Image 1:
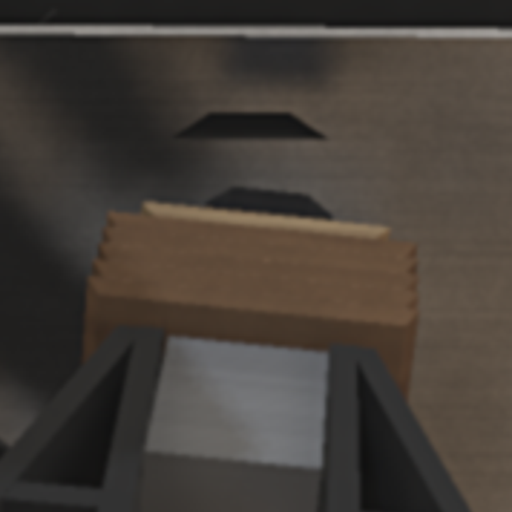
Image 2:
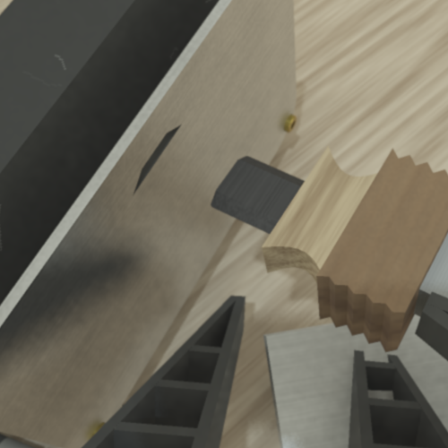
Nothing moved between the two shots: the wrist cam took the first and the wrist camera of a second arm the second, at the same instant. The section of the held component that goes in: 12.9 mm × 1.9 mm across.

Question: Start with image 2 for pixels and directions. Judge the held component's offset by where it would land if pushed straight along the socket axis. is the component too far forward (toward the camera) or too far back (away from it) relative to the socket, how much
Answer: too far back, 2 mm
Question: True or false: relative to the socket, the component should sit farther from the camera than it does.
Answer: False
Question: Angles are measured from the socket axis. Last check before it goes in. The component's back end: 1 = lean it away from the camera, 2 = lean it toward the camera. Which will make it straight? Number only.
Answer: 1
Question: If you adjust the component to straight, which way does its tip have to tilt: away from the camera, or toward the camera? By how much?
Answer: Toward the camera, 5 degrees
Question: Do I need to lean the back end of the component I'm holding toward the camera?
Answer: No.
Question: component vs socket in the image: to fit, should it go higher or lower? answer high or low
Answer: low
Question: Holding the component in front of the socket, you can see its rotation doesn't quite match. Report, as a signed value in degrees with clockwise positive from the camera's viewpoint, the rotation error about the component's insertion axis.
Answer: +5 degrees
